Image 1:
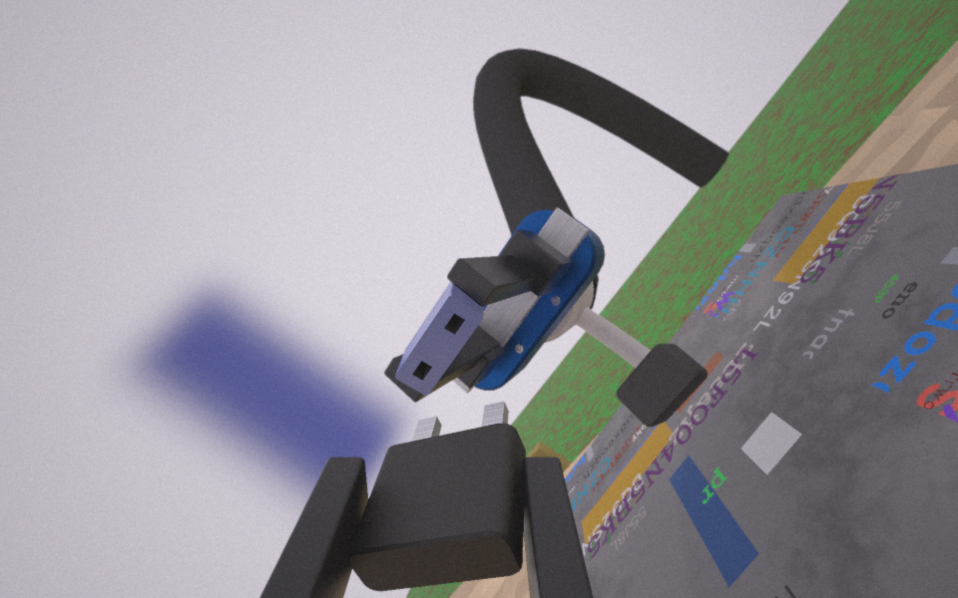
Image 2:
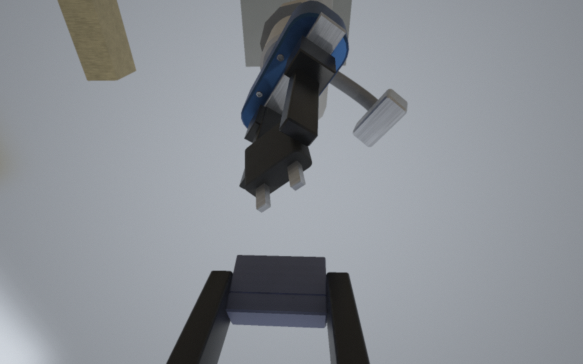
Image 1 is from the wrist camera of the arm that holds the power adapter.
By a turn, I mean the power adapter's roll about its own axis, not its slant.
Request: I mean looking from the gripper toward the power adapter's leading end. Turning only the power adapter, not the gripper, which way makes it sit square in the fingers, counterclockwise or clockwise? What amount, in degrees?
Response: 20 deg clockwise

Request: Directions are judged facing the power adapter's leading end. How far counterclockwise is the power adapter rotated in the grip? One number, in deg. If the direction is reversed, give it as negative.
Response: -20

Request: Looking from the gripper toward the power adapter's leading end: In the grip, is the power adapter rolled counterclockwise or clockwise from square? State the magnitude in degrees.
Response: 20 deg counterclockwise
